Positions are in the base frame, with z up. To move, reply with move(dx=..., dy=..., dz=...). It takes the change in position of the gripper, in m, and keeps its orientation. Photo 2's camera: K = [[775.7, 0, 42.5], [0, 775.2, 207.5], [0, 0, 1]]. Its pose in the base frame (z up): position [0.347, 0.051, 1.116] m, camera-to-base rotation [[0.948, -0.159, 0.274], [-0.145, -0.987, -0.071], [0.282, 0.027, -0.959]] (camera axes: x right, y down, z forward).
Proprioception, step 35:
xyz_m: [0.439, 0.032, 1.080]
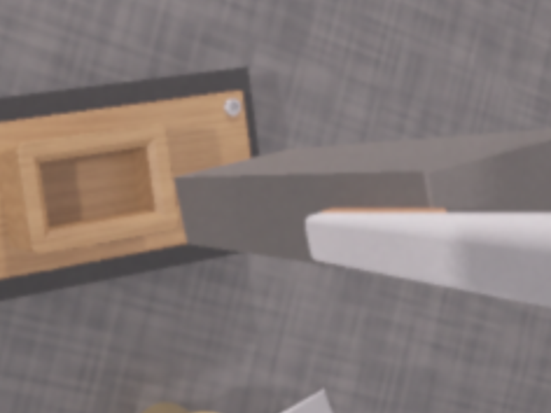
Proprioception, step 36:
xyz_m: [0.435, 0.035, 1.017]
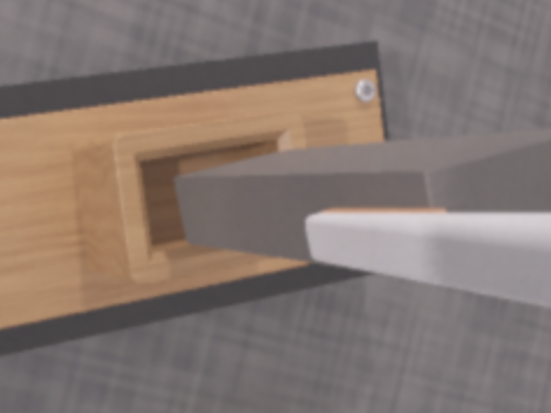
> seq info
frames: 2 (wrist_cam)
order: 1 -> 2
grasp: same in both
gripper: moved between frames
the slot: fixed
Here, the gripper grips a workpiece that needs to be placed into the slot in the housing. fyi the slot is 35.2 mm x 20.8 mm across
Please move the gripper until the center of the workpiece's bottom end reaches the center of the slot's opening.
move(dx=-0.001, dy=0.000, dz=-0.006)

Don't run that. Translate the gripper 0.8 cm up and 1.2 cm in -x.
move(dx=-0.012, dy=0.000, dz=0.008)

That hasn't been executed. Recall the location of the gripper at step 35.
[0.439, 0.032, 1.080]

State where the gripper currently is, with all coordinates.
[0.435, 0.035, 1.017]
